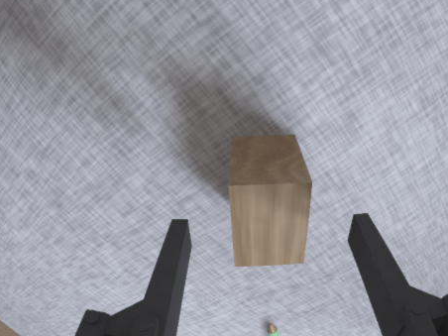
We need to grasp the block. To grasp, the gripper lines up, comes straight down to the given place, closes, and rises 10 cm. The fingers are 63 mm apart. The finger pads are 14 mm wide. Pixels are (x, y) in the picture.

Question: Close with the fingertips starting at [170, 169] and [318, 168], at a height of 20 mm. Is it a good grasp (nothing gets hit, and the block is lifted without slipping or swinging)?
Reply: Yes.
